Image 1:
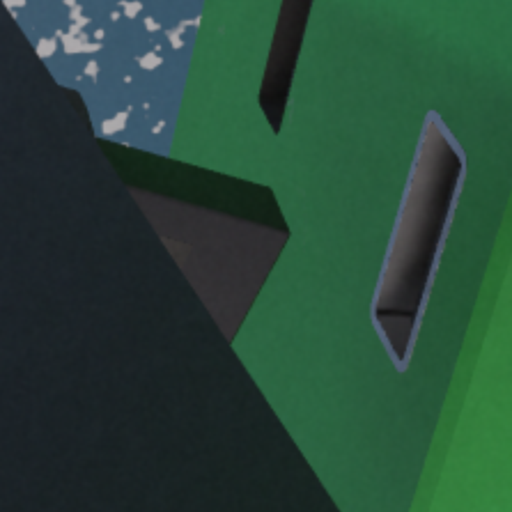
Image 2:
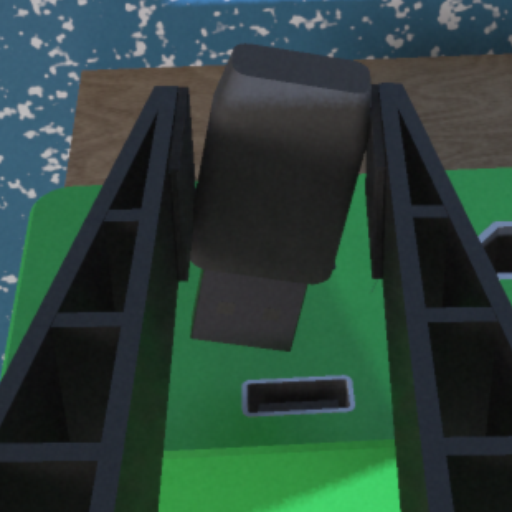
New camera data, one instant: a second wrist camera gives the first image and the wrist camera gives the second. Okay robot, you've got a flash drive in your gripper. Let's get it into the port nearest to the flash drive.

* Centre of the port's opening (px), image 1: (417, 241)
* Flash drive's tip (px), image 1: (237, 294)
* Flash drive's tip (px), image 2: (240, 333)
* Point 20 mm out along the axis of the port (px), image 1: (42, 206)
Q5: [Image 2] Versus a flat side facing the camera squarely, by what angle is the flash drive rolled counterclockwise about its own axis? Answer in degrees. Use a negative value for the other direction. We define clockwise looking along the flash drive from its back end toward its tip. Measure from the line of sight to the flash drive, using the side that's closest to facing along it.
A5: 7
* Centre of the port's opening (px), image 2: (297, 395)
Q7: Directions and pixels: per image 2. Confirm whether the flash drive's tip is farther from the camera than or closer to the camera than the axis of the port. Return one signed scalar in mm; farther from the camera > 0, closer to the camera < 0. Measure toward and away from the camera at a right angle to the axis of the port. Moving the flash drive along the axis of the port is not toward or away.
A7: 3.4
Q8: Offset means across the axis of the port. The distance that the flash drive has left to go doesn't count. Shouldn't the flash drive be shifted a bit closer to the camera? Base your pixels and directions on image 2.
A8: Yes
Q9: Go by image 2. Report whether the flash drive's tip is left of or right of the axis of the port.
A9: Left
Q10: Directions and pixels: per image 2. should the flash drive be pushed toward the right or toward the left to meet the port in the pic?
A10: toward the right
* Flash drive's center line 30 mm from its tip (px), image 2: (287, 129)
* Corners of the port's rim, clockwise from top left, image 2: (246, 384), (346, 378), (350, 408), (247, 413)
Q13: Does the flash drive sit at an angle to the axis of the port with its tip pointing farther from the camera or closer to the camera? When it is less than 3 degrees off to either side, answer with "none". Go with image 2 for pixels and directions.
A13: none
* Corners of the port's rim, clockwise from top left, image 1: (431, 118), (463, 163), (402, 364), (374, 312)
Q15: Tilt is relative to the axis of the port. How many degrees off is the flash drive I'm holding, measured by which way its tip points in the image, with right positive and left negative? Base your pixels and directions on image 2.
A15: -12°
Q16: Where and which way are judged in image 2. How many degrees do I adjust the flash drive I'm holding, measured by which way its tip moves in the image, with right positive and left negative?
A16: 12°
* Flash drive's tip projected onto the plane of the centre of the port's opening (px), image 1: (366, 306)
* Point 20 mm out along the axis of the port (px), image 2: (295, 270)
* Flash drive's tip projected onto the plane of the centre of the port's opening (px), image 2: (243, 377)
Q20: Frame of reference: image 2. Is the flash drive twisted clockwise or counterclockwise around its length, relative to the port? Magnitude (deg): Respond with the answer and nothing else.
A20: Clockwise, 3 degrees
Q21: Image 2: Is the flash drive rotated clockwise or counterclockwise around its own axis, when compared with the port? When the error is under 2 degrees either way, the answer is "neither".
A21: Clockwise
